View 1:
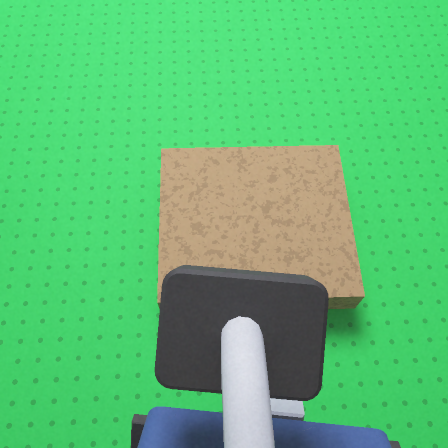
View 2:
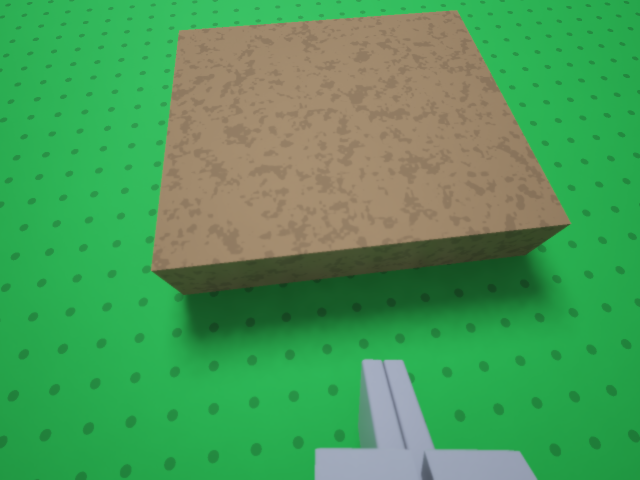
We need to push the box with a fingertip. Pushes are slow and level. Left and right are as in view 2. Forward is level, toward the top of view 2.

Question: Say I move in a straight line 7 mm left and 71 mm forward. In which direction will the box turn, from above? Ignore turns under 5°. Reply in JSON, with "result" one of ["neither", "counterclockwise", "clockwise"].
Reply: {"result": "neither"}

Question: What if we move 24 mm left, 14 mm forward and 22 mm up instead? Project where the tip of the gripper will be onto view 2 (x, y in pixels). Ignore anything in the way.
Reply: (283, 322)

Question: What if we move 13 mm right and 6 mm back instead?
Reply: (429, 416)
